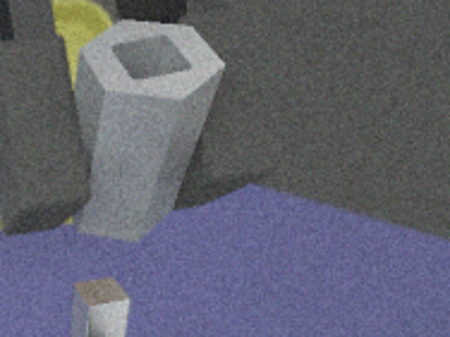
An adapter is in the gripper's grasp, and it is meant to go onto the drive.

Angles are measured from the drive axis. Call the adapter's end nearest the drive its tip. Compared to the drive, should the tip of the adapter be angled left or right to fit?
Right.
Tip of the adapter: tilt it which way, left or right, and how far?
5° to the right
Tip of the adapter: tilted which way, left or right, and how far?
5° to the left
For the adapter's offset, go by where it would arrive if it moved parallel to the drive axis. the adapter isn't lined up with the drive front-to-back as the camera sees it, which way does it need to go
forward, toward the camera
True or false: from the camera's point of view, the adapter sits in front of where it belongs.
False
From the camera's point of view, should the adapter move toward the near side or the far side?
Toward the near side.
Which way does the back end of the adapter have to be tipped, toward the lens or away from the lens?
Away from the lens
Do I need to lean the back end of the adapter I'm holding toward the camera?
No.
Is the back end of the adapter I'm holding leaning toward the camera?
Yes.
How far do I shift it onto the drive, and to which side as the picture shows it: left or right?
0.6 mm to the left
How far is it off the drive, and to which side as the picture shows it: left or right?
0.6 mm to the right
